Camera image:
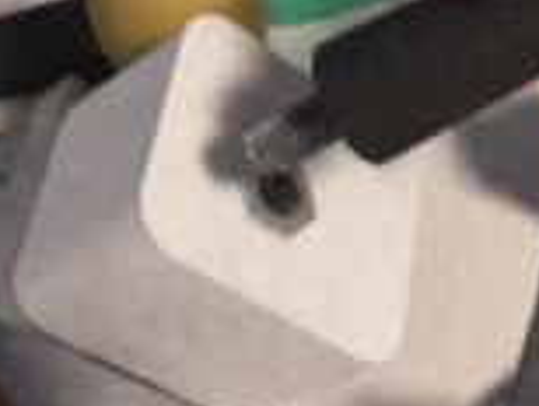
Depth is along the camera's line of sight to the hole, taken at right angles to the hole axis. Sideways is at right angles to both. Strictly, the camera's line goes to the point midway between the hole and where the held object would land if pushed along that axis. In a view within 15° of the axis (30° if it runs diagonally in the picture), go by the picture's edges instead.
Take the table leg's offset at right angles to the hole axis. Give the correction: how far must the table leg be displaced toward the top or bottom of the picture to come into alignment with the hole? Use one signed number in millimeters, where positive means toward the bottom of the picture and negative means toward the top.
+8.3 mm
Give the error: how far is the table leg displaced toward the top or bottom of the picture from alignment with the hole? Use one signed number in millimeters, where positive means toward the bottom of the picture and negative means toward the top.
-8.3 mm
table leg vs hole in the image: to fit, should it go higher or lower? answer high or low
low
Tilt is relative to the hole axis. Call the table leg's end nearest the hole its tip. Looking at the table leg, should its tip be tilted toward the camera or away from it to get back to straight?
away
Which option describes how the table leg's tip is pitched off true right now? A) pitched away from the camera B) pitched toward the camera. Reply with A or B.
B
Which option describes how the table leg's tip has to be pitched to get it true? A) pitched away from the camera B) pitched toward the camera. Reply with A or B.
A
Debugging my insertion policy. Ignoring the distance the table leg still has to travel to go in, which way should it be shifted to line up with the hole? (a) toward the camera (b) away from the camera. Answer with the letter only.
b
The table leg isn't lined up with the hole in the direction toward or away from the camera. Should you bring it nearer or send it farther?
Farther
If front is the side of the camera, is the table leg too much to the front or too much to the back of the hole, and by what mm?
Too much to the front, 15.2 mm.
